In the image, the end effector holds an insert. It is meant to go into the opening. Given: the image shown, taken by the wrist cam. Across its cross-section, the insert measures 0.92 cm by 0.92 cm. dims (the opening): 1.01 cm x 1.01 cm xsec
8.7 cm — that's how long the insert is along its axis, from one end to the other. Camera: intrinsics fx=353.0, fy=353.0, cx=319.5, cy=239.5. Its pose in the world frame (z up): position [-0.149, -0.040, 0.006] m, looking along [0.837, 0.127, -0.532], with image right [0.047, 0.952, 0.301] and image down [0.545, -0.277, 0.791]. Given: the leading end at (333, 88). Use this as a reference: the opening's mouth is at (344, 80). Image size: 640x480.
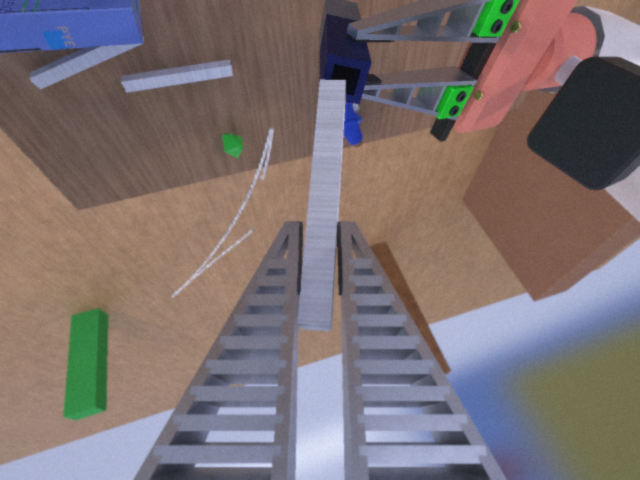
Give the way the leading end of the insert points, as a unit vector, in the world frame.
[-0.21, 0.37, -0.90]
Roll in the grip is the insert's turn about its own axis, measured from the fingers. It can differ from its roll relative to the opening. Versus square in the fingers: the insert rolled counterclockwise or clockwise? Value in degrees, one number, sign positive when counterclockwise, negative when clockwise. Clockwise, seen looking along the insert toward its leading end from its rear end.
+4.0
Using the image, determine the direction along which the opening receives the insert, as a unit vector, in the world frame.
[0.15, 0.29, -0.94]
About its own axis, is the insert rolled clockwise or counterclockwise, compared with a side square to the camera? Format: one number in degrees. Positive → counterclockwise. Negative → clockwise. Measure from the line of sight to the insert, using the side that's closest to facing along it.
+5.3
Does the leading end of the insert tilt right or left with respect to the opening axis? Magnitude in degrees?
Right, 6.6°
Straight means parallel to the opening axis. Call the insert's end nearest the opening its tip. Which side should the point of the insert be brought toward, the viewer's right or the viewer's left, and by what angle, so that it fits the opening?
The viewer's left, 6.6°
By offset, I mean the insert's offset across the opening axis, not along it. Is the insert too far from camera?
Yes
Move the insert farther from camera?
No
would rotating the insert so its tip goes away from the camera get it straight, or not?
yes
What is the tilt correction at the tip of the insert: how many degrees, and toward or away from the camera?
21.0° away from the camera
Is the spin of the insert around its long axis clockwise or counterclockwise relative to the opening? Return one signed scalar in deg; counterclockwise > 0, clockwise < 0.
+14.3
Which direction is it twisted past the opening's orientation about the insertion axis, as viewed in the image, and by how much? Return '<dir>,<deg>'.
counterclockwise,14.3
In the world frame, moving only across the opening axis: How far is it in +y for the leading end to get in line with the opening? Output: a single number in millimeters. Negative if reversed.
+4.2
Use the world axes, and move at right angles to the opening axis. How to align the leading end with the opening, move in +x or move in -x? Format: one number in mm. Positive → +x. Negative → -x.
-1.6
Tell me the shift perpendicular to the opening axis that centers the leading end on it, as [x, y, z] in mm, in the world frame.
[-1.6, 4.2, 1.0]
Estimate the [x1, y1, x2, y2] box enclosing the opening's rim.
[328, 63, 361, 95]
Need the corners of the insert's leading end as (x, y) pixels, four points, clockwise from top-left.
(321, 79), (344, 79), (344, 96), (323, 96)
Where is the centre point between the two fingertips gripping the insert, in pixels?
(320, 225)
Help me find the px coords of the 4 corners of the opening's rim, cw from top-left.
(334, 63), (361, 69), (354, 95), (328, 90)
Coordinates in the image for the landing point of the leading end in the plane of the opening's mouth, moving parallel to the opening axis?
(333, 85)
